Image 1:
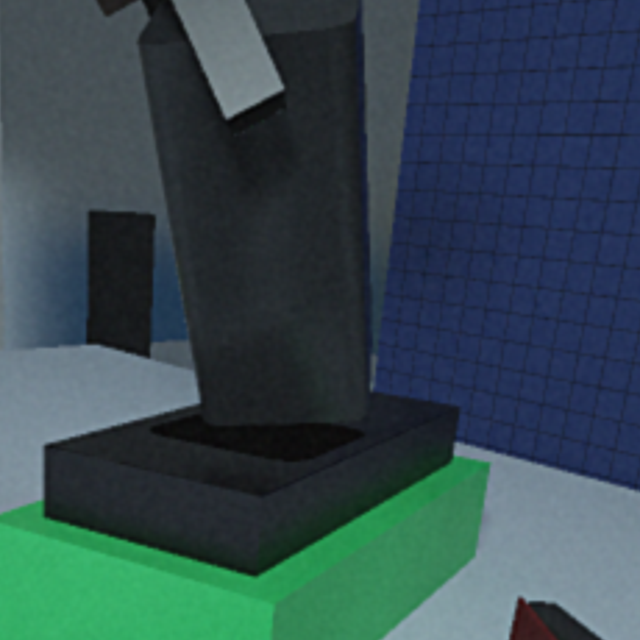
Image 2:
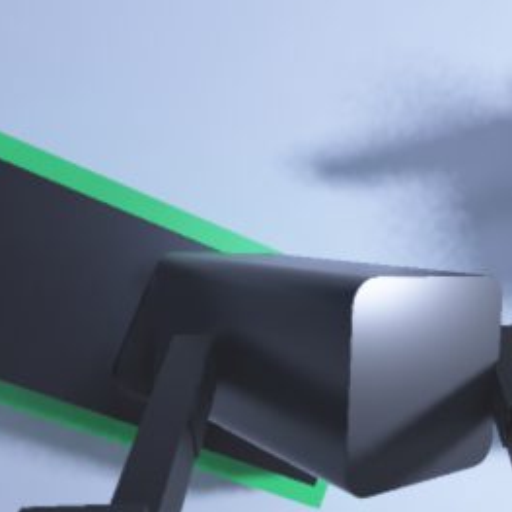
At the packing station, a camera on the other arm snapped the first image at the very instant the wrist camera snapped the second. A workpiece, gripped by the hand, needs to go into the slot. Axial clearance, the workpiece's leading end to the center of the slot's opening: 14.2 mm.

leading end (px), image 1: [289, 376]
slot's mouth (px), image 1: [259, 431]
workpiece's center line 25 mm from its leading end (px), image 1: [279, 276]
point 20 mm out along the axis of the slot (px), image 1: [266, 346]
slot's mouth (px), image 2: [206, 344]
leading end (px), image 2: [221, 322]
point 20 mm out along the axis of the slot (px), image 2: [210, 347]
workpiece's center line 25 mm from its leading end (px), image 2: [272, 336]
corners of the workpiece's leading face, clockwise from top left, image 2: [154, 251], [282, 253], [279, 383], [153, 400]
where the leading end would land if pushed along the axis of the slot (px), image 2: [217, 321]
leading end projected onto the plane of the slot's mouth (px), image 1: [284, 437]
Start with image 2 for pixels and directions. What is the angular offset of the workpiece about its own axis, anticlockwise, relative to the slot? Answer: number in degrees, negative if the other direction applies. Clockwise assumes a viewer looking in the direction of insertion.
+23
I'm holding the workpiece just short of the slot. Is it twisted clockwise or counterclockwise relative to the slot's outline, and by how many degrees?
Counterclockwise, 23 degrees.
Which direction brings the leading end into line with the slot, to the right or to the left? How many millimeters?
3.2 mm left
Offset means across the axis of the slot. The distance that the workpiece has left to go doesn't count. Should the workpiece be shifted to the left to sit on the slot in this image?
Yes
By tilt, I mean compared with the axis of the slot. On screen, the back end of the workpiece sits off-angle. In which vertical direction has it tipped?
Down
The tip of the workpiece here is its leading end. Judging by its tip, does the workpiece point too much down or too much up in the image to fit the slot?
up
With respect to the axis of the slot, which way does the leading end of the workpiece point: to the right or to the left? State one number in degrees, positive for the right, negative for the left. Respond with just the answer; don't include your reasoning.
-24
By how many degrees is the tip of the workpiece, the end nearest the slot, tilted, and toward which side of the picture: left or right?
24° to the left
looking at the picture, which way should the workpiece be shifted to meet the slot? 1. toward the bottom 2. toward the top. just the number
1
